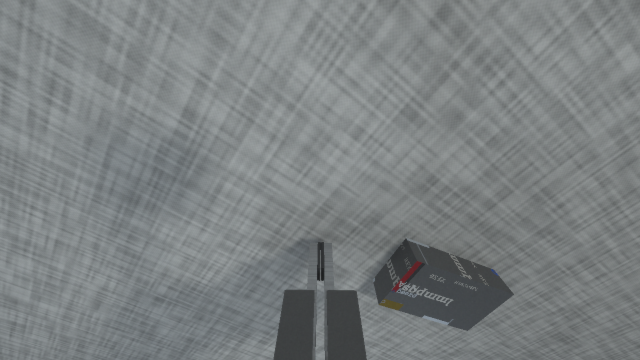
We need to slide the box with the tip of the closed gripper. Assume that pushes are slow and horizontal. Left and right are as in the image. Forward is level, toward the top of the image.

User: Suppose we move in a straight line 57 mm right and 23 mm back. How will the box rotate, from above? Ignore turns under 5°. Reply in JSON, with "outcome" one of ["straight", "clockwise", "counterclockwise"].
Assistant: {"outcome": "straight"}

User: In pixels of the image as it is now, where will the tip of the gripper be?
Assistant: (401, 273)

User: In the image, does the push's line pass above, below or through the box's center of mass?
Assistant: Through it

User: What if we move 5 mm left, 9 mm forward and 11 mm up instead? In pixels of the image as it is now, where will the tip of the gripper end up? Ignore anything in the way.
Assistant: (312, 249)

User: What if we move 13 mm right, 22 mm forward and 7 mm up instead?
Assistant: (343, 228)

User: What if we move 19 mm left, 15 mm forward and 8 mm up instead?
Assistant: (288, 239)

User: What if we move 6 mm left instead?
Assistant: (311, 248)
